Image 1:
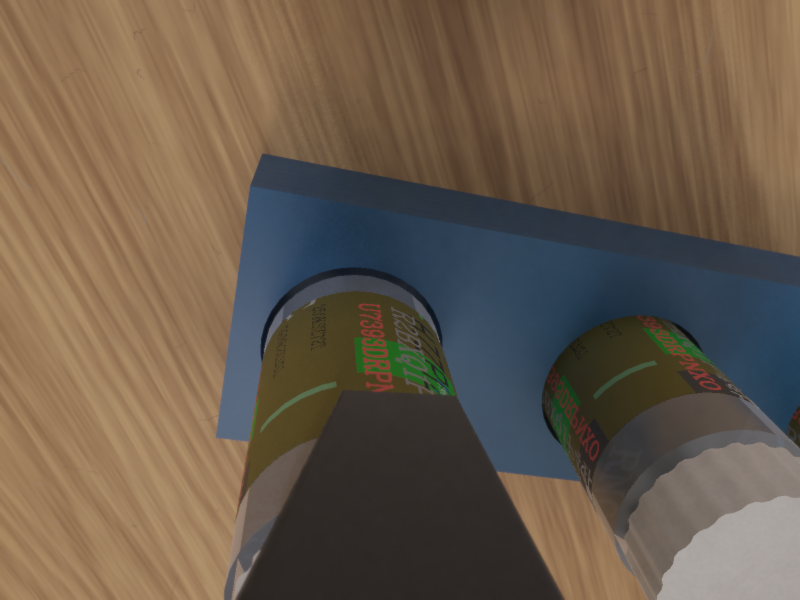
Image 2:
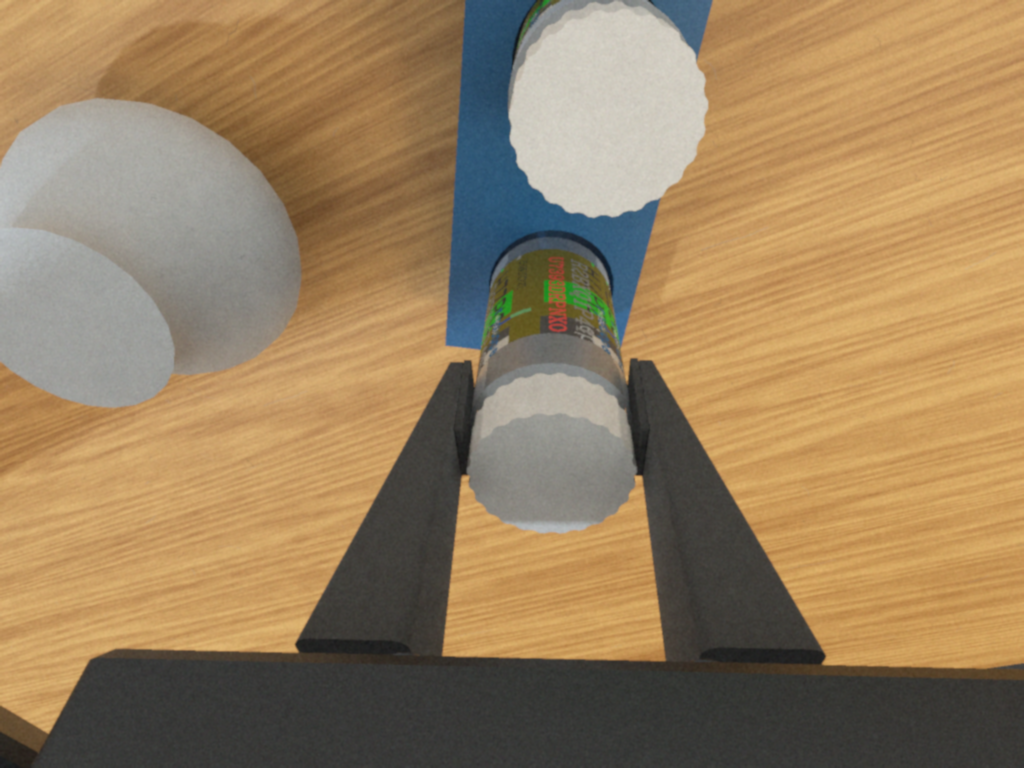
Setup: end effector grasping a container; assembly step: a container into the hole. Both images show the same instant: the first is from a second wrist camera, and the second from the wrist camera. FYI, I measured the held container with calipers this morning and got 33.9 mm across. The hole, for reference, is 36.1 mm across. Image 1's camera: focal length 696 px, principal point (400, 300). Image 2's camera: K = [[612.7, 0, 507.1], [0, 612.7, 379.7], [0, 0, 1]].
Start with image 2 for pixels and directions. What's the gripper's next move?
It's lined up and straight, so push it straight in.
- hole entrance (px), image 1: (352, 351)
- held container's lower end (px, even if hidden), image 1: (352, 350)
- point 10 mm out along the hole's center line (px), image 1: (354, 377)
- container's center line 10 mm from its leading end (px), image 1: (354, 376)
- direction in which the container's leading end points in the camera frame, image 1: [-0.10, -0.41, 0.91]
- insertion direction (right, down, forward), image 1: [-0.10, -0.41, 0.91]
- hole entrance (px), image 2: (550, 289)
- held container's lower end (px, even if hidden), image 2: (549, 289)
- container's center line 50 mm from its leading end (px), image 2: (550, 395)
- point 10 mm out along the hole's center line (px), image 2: (551, 306)
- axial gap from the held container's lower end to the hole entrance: 0.1 mm
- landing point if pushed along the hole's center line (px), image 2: (549, 289)
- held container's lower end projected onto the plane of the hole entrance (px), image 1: (352, 350)
